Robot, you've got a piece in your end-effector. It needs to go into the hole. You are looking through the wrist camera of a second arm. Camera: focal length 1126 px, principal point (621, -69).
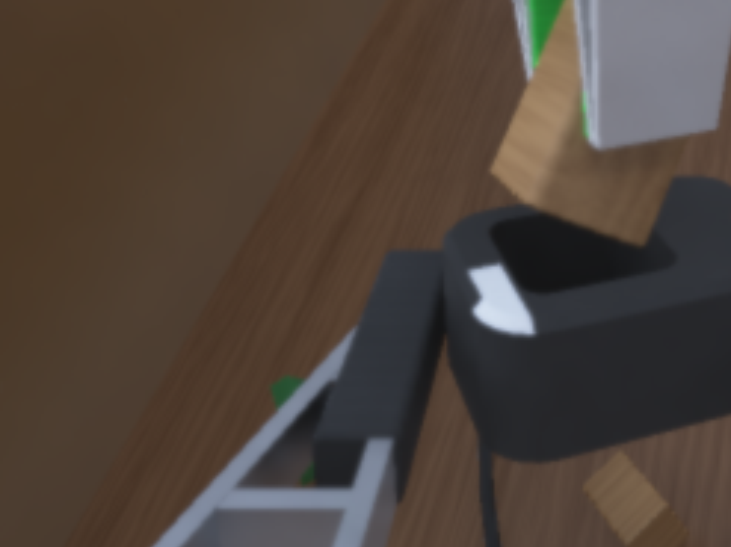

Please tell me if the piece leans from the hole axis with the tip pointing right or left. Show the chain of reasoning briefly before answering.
Tip at (564, 209)
10 mm back along its center line: (596, 135)
If it were straight, that would be at (562, 134)
The difference has a component of 33.6 px right
At about 8.0 px/mm, that's 33.6 / 8.0 = 4.2 mm
Its tail end leans asin(4.2 / 10) = 25° that way, so its tip points left
=> left
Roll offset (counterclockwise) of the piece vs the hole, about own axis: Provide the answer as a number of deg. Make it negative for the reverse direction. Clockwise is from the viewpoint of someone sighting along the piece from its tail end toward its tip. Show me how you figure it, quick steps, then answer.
Across its tip, its midline runs from (505, 187) to (620, 230)
Matched to the hole, that would run from (505, 187) to (620, 230)
So it's rolled about 0°
=> 0
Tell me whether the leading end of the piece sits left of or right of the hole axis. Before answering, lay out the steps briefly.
Tip at (564, 209), hole at (580, 243)
Gap along the axis ≈ 5.1 mm
Pushed straight in, it lands at (565, 246)
Its miss has a component of 15.0 px left
Scale that way ≈ 7.9 px/mm
Offset = 15.0 / 7.9 = 1.9 mm
=> left
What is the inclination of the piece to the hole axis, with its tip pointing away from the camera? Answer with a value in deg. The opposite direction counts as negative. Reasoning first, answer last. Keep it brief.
If it were straight, the piece would be seen about 64° from end-on
It's seen about 83° from end-on
Its tail end leans 83 - 64 = 19° away from the camera, so its tip points towards the camera
=> -19
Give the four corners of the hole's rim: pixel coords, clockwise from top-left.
(482, 224), (625, 197), (686, 265), (526, 298)
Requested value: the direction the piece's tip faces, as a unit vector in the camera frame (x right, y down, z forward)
[-0.39, 0.91, -0.12]
